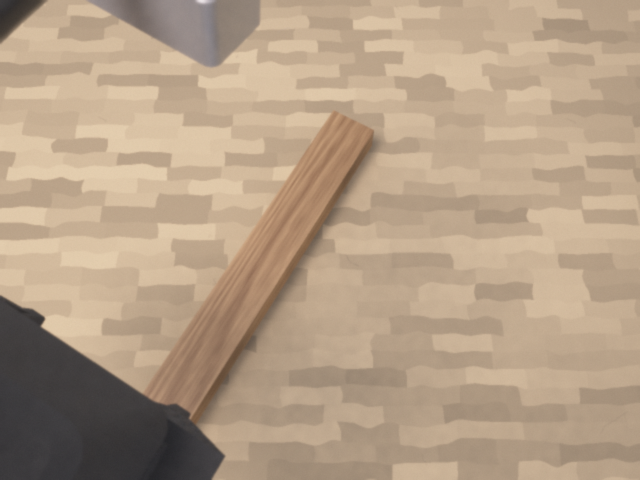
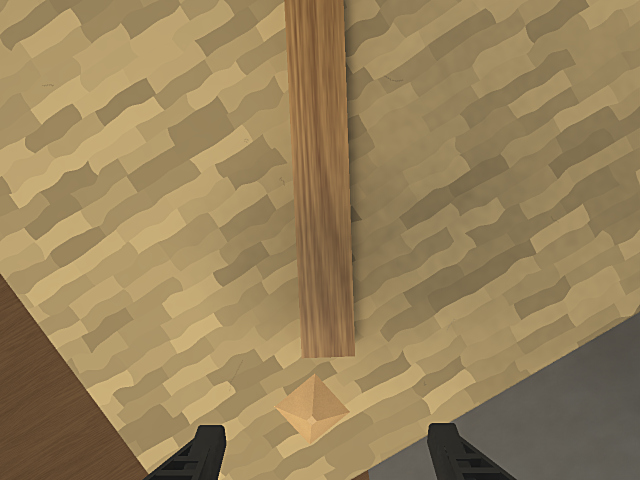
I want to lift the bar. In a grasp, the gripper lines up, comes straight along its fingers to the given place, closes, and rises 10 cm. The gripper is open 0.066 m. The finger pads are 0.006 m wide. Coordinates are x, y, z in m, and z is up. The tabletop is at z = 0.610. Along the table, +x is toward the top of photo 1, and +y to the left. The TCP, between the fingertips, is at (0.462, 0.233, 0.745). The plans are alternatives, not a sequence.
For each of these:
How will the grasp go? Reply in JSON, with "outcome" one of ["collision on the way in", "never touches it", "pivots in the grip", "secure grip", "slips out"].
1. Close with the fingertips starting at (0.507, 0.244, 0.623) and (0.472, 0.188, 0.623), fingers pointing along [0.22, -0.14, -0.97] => {"outcome": "secure grip"}
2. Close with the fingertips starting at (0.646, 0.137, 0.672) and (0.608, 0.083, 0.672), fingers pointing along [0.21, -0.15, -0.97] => {"outcome": "never touches it"}
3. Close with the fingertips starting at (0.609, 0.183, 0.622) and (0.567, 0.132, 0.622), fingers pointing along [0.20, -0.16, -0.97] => {"outcome": "secure grip"}
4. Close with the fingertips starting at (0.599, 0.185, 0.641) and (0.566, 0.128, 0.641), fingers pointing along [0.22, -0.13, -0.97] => {"outcome": "never touches it"}
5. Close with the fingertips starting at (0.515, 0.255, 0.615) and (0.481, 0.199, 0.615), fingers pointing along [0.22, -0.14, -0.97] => {"outcome": "secure grip"}
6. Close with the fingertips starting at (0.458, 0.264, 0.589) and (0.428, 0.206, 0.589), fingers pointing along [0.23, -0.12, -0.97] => {"outcome": "collision on the way in"}
